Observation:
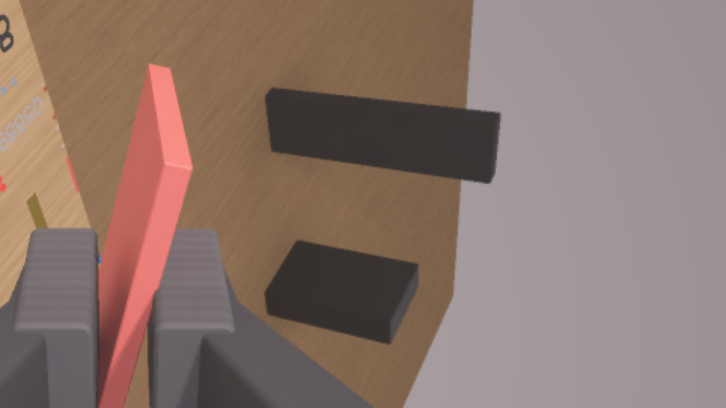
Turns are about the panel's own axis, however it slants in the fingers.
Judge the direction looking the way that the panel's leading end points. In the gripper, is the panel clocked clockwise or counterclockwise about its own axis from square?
Clockwise
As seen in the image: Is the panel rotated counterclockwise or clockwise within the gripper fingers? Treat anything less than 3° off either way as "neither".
Clockwise
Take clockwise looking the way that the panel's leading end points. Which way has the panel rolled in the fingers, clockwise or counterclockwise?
Clockwise
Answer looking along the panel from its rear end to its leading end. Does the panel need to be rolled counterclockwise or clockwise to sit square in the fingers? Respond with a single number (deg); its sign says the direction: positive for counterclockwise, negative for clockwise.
13
